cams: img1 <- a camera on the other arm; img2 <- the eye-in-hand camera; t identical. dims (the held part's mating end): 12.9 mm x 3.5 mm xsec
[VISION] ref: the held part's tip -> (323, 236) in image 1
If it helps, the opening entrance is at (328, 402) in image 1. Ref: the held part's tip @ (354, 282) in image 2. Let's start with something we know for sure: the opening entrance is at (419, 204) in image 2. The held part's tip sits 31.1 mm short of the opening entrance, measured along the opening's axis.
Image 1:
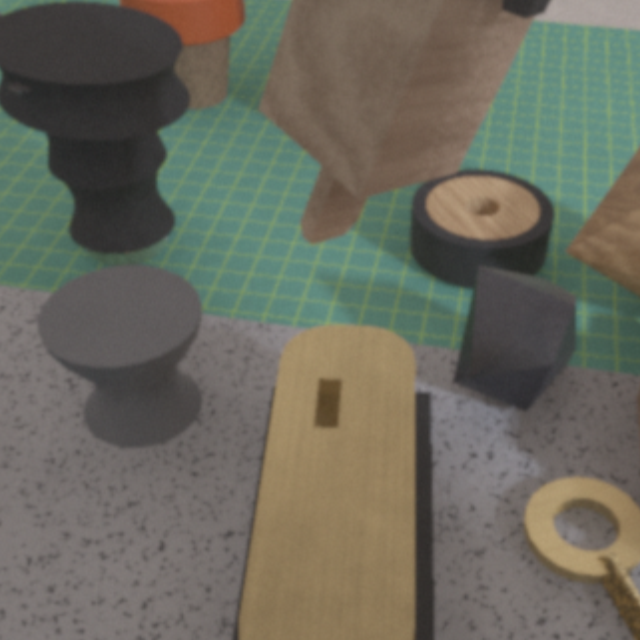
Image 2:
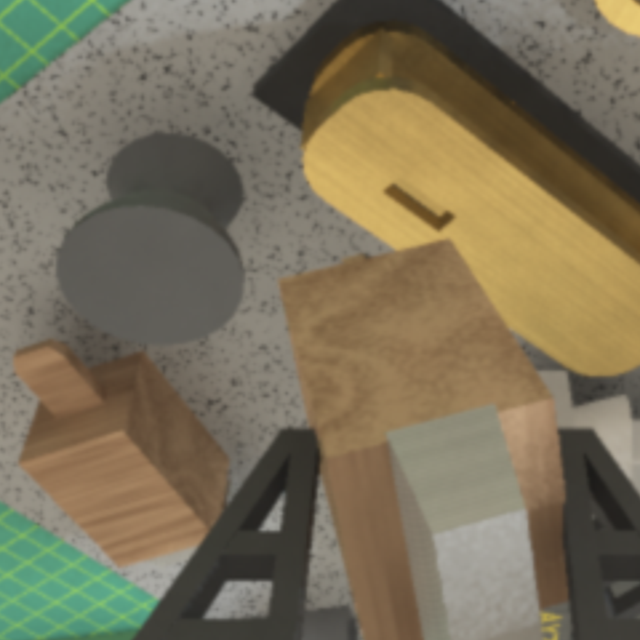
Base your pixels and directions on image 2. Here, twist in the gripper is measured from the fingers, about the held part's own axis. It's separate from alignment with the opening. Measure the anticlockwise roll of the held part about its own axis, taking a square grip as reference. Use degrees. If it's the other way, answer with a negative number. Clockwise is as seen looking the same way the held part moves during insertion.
8

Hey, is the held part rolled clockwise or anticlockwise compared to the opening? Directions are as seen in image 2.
clockwise

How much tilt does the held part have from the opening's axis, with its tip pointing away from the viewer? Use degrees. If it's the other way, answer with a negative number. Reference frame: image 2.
16

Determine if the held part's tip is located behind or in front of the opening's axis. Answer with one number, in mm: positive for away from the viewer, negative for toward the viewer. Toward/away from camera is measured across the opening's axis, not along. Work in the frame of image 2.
-8.1

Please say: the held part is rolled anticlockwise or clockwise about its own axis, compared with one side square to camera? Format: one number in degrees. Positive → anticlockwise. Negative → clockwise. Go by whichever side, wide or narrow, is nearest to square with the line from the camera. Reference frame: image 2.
-11

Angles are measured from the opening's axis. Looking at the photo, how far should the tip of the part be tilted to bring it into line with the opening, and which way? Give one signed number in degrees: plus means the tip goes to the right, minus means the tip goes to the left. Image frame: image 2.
12°
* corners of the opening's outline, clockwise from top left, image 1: (318, 378), (342, 379), (338, 428), (313, 427)
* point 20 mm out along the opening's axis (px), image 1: (325, 327)
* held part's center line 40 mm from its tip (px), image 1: (404, 36)
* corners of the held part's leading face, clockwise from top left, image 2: (342, 258), (357, 255), (367, 305), (352, 309)
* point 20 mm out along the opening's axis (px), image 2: (420, 275)
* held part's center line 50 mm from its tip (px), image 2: (428, 458)
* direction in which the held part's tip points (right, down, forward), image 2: [-0.24, -0.33, 0.91]
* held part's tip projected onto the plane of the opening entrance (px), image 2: (361, 168)
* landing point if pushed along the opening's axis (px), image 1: (327, 358)
